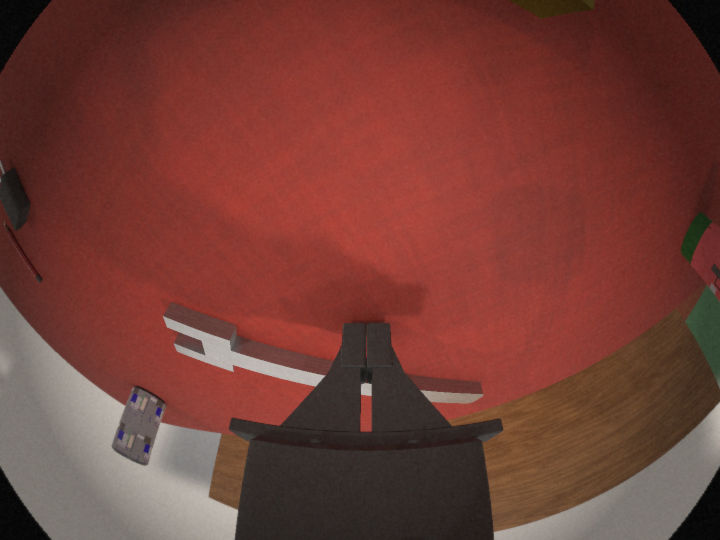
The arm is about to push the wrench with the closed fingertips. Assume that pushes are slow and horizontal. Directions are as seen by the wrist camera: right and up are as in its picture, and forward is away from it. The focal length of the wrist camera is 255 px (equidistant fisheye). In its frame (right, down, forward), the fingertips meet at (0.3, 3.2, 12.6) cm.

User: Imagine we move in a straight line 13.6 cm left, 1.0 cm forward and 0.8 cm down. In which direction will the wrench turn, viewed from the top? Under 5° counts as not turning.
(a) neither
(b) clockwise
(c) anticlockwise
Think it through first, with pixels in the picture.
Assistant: The push goes from (366, 333) to (165, 328).
In the picture, it goes mostly left.
The center of mass is at (326, 374).
The push's line passes above the center of mass.
Pushing left, above the center of mass, turns it counterclockwise.
Answer: c
